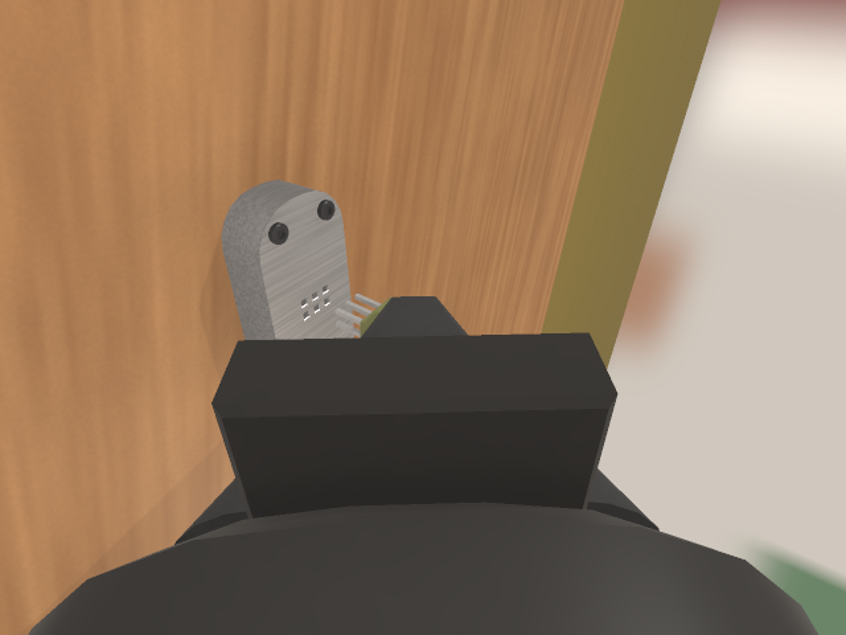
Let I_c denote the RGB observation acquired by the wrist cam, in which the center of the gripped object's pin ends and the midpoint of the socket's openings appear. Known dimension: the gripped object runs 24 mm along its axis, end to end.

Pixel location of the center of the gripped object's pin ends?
[346, 309]
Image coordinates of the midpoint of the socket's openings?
[316, 301]
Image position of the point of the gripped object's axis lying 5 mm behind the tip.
[364, 317]
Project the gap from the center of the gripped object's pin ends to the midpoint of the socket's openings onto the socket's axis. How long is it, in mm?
8.1 mm
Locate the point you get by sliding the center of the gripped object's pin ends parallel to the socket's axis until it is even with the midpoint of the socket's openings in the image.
[320, 298]
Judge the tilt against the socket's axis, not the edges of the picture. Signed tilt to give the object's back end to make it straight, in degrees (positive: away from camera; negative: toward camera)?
-5°
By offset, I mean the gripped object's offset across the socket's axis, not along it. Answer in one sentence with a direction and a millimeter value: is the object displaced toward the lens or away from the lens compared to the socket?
It is displaced 1.1 mm away from the lens.
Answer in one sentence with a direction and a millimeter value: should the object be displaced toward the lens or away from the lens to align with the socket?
It should be displaced 1.1 mm toward the lens.
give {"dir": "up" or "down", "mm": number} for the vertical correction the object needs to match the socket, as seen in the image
{"dir": "down", "mm": 1.1}
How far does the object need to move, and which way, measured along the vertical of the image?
1.1 mm toward the bottom
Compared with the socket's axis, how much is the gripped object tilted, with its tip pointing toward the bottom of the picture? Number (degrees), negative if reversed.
-2
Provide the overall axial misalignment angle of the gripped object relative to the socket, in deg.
6°
